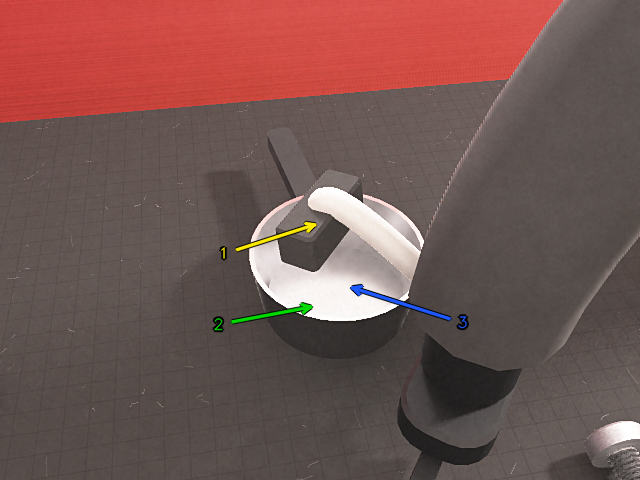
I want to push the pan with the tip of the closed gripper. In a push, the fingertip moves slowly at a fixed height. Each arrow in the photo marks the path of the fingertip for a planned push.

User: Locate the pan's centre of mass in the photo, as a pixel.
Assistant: [333, 275]

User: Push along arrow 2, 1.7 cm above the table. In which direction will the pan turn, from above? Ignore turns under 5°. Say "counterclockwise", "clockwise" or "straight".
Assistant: counterclockwise
